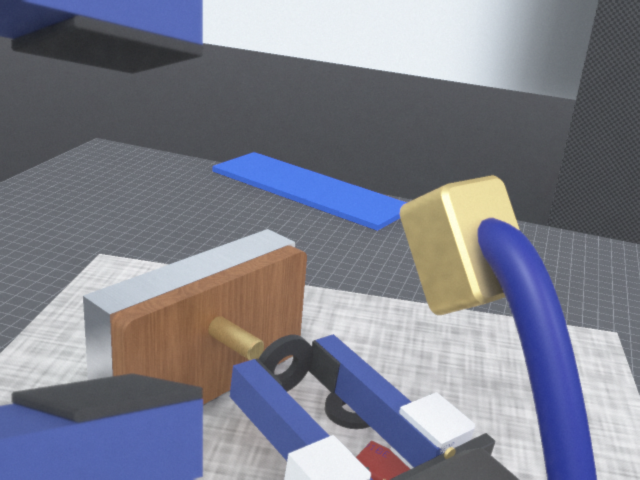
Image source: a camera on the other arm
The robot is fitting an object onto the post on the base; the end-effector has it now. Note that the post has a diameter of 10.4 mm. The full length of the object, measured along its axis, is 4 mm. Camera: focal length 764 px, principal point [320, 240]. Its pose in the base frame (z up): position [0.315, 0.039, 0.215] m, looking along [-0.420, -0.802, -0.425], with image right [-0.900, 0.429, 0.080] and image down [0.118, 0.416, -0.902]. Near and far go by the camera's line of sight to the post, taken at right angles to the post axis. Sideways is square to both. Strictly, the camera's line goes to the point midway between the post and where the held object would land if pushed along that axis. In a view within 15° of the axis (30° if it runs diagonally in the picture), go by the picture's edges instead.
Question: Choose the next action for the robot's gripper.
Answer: Tilt the object's back end 10° up in the image and 5° farther from the camera, pivoting on its leading end. Move the object 1.3 mm down in the image and 2.5 mm closer to the camera. Then guide it straight on.
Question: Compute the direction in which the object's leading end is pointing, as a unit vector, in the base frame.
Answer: [0.20, -0.98, 0.07]
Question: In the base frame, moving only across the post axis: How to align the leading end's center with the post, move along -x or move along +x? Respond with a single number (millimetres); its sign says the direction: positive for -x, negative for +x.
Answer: -2.5
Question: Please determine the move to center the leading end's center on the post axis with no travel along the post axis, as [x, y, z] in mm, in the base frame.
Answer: [2.5, 1.0, 0.8]
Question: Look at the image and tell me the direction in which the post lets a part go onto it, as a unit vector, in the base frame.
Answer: [0.38, -0.93, 0.00]
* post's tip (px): [256, 350]
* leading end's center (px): [281, 362]
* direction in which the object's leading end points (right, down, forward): [-0.60, -0.44, 0.67]
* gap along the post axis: 12.8 mm
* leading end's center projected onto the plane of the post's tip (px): [261, 350]
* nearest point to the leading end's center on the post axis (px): [276, 363]
